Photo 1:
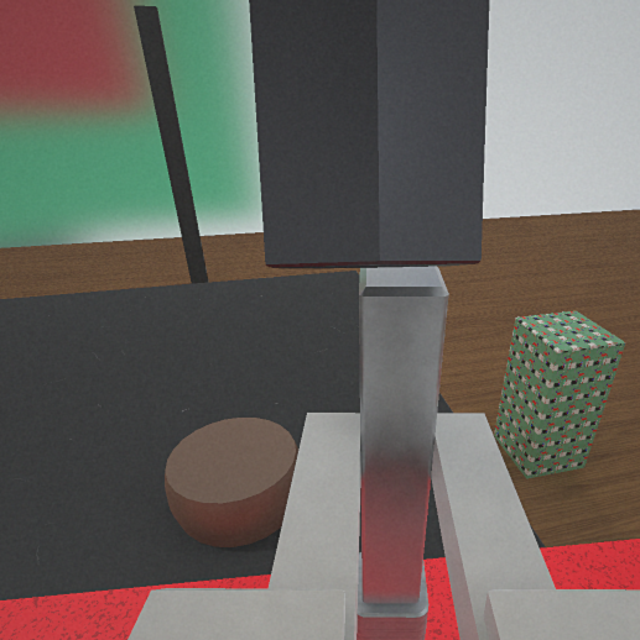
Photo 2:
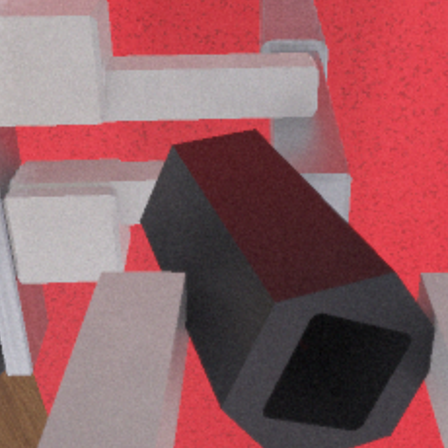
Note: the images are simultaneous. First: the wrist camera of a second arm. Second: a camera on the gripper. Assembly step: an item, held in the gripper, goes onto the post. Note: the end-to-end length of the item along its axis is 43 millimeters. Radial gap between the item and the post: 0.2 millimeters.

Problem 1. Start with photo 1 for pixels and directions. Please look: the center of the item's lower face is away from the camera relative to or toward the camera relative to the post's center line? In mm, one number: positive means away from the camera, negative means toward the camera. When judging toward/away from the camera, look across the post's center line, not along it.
-14.7
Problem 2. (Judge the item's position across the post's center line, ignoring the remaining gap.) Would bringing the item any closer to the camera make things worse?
Yes
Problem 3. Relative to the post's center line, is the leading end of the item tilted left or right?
Right
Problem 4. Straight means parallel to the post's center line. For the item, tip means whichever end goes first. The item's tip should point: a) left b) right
a
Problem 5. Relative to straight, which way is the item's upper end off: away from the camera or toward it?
Its upper end is off away from the camera.
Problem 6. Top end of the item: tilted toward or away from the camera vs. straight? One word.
away
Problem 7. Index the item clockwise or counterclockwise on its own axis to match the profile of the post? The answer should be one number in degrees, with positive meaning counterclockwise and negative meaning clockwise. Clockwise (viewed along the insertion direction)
26
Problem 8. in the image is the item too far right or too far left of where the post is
too far left
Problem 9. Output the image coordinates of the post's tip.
(401, 273)
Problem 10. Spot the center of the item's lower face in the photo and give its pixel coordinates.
(370, 266)
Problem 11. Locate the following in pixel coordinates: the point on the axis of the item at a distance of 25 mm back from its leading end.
(366, 22)
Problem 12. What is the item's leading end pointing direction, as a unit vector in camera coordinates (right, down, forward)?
[0.02, 0.98, 0.21]
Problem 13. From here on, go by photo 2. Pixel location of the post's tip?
(311, 211)
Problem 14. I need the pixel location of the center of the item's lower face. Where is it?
(220, 202)
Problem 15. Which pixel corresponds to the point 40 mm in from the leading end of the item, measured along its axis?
(325, 357)
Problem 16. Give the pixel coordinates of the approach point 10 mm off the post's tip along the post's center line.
(315, 242)
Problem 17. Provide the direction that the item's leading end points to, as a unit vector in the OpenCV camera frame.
[-0.32, -0.43, 0.84]
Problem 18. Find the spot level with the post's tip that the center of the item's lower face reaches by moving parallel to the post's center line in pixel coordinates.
(222, 185)
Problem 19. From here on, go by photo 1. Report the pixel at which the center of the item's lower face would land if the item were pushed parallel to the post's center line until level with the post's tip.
(370, 313)
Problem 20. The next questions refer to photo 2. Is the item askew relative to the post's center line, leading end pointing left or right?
Left
